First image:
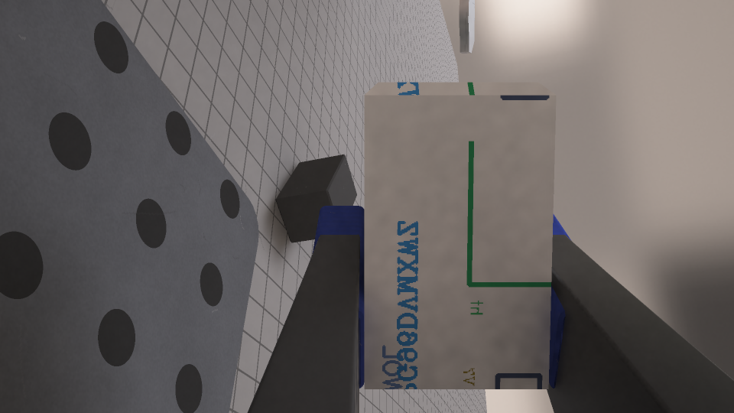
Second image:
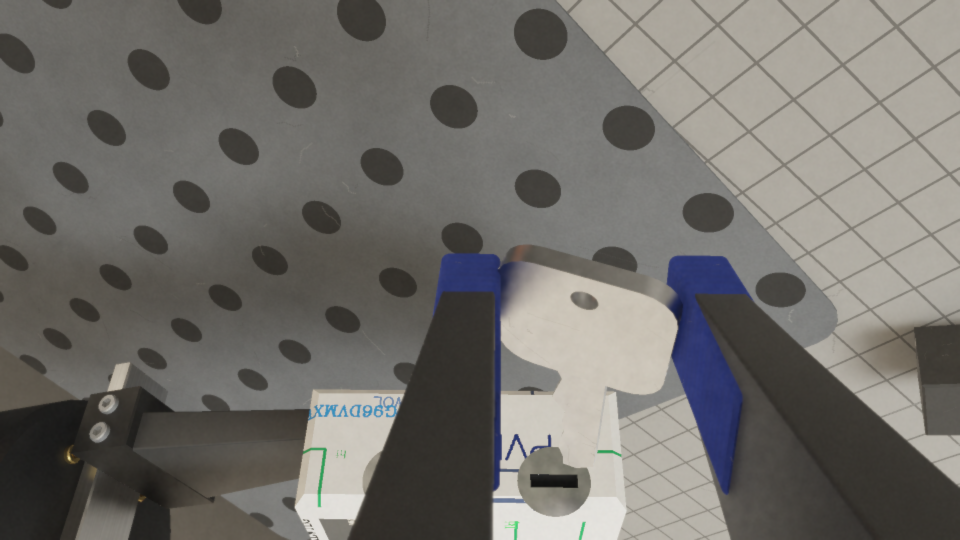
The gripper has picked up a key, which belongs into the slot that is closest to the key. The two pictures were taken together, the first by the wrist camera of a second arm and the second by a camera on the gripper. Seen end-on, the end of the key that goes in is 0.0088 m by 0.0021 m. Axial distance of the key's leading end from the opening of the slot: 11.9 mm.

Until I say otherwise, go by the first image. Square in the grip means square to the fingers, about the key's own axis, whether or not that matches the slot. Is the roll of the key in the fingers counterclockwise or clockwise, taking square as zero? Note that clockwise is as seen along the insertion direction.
clockwise

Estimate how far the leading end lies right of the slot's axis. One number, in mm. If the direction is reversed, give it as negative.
0.5

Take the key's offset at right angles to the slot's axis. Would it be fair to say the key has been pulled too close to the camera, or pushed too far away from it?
pushed

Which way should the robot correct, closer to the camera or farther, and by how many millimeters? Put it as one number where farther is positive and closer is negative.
-2.7 mm

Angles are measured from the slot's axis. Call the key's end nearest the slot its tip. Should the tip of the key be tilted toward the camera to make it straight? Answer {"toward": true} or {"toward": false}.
{"toward": true}

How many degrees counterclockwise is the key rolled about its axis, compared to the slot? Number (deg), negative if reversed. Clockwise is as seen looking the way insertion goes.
-20.8
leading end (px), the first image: (465, 52)
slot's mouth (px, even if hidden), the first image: (462, 106)
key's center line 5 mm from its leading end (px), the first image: (465, 29)
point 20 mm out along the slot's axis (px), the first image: (463, 13)
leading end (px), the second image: (571, 460)
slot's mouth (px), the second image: (554, 481)
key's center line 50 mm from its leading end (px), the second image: (585, 310)
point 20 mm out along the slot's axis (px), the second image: (559, 437)
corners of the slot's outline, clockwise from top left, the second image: (530, 474), (577, 474), (578, 488), (530, 487)
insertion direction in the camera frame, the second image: [0.02, 0.60, 0.80]
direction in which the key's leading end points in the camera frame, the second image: [0.05, 0.61, 0.79]
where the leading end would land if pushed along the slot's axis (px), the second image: (567, 485)
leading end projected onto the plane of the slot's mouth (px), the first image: (464, 106)
